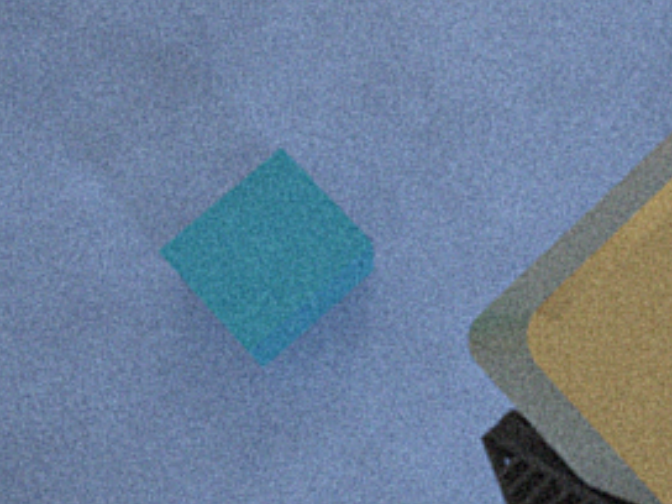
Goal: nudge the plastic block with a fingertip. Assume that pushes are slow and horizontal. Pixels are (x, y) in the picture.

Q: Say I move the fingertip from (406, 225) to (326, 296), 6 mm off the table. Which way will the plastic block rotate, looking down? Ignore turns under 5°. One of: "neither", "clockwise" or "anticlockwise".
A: clockwise
